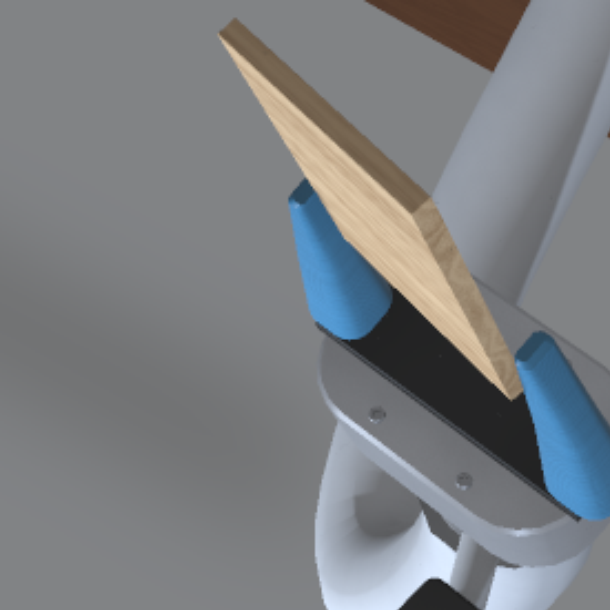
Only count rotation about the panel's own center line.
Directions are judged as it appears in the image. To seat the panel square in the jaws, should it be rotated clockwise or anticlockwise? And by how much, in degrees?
9° anticlockwise
